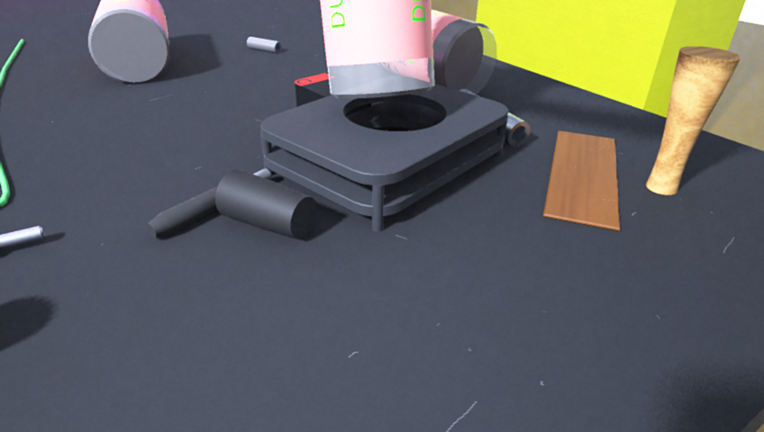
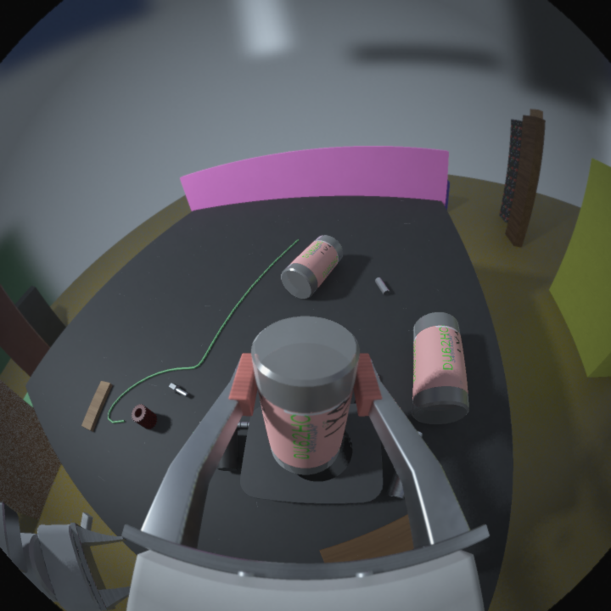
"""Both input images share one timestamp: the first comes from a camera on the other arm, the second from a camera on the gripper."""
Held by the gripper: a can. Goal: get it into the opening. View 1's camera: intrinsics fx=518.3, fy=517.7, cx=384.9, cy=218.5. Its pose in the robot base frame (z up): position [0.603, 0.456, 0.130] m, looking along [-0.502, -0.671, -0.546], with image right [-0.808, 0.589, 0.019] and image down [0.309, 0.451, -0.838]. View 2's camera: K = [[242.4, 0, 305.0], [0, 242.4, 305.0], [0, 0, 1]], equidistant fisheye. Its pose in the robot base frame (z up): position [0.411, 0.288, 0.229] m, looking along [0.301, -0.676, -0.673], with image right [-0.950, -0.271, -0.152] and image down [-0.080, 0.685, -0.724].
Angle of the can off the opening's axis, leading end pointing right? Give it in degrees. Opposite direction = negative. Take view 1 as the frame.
5.7
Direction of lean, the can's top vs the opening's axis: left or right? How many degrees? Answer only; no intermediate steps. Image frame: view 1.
left, 5.7 degrees
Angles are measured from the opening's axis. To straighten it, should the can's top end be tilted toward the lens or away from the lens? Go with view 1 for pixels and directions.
Toward the lens, 15.2 degrees.
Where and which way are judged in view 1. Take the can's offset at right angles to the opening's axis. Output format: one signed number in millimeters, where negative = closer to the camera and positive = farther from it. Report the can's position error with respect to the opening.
-6.2
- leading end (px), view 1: (382, 92)
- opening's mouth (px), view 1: (394, 110)
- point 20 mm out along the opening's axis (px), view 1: (396, 73)
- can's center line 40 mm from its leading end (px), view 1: (376, 8)
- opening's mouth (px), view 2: (318, 449)
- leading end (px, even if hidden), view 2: (305, 445)
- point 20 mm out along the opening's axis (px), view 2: (315, 444)
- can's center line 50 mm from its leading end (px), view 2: (305, 408)
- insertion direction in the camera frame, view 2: [0.15, 0.72, 0.67]
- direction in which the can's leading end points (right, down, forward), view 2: [0.00, 0.87, 0.49]
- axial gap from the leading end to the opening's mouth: 11.7 mm
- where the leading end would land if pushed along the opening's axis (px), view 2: (307, 448)
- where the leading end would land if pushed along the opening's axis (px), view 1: (382, 114)
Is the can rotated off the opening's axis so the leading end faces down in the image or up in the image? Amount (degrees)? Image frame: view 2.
down, 13.7 degrees
